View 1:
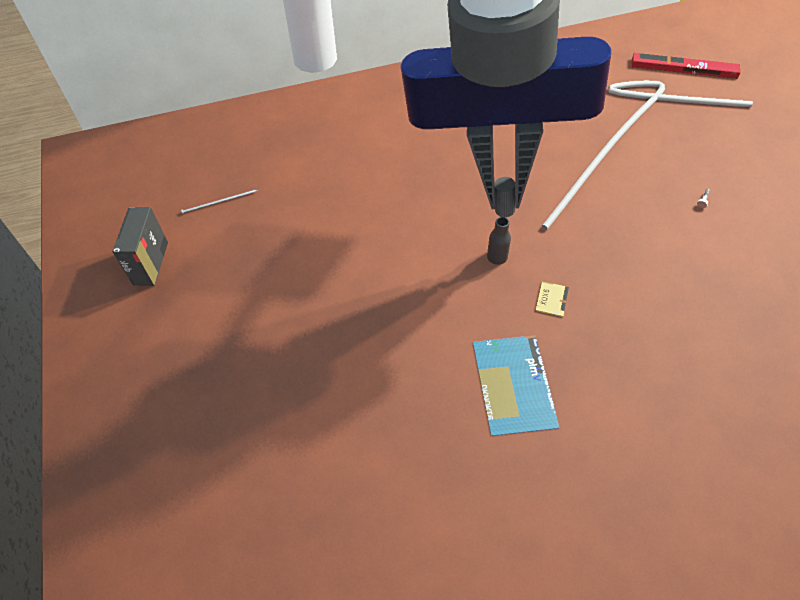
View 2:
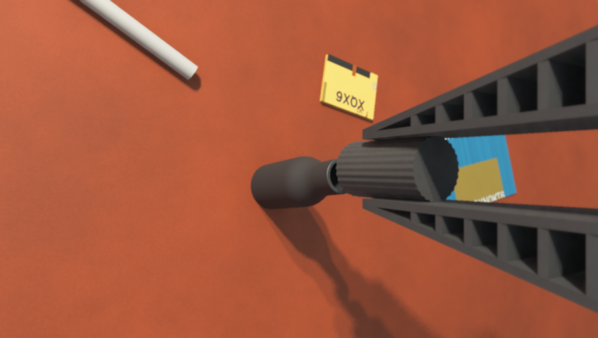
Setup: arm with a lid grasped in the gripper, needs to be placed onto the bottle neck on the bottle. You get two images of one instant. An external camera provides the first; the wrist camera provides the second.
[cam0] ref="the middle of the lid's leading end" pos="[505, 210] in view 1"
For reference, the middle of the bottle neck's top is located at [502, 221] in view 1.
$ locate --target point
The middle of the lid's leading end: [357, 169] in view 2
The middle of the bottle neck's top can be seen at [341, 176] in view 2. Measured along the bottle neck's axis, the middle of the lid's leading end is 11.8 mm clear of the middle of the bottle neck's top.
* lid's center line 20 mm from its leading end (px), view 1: [504, 193]
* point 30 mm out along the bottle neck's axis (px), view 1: [505, 197]
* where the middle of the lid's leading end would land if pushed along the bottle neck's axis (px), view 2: [335, 172]
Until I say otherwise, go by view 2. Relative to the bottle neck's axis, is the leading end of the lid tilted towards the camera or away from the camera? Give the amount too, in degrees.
1° away
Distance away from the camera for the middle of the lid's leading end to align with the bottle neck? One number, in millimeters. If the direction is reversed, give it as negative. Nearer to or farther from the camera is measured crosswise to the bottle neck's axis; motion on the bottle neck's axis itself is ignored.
2.6
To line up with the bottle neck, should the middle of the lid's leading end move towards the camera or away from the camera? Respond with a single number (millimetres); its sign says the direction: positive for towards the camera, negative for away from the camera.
-2.6
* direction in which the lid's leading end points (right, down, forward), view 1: [0.13, 0.57, 0.81]
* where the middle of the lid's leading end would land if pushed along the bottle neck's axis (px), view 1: [503, 219]
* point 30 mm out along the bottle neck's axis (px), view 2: [406, 166]
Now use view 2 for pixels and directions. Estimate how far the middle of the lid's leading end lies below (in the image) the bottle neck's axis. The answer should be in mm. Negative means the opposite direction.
-1.4
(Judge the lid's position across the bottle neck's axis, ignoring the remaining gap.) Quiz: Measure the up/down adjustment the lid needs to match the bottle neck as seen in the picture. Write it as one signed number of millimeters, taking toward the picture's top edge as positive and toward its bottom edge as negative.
-1.4 mm
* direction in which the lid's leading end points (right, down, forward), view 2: [-0.54, 0.00, 0.84]
